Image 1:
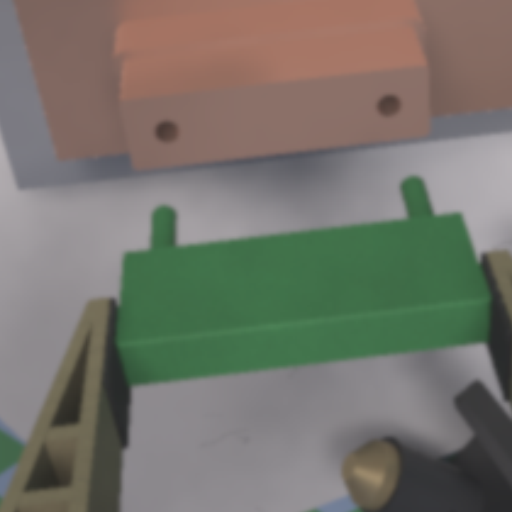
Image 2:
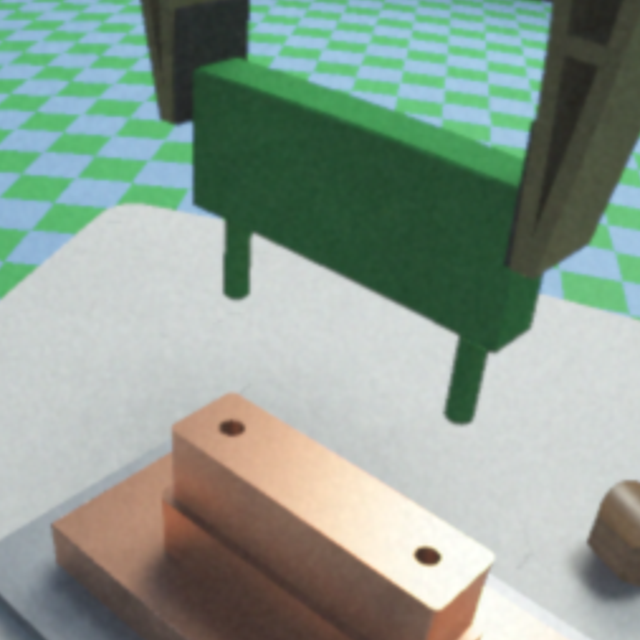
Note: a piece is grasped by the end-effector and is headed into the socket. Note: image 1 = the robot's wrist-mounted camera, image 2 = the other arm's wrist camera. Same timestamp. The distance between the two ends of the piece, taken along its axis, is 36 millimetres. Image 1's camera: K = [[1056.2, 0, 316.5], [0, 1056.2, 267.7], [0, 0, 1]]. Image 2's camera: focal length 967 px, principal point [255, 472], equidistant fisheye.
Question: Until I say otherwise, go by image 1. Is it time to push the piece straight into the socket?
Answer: Yes. It's lined up and straight, so slide it straight in.
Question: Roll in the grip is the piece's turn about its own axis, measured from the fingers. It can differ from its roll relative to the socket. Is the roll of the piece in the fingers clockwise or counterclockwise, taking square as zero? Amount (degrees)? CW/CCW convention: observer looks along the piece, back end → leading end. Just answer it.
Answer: 0°
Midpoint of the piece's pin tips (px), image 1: [288, 198]
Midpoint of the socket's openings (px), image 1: [278, 118]
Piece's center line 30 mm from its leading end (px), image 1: [303, 315]
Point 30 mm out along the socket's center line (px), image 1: [290, 211]
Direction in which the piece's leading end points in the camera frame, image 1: [-0.09, -0.62, 0.78]
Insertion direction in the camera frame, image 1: [-0.09, -0.62, 0.78]
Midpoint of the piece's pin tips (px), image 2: [339, 351]
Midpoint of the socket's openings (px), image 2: [324, 488]
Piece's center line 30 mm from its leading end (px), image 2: [359, 159]
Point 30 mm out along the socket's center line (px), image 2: [341, 331]
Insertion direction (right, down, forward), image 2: [-0.04, 0.75, 0.66]
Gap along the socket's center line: 26.4 mm
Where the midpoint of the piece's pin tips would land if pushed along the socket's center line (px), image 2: [324, 488]
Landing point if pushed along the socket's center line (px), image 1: [278, 118]
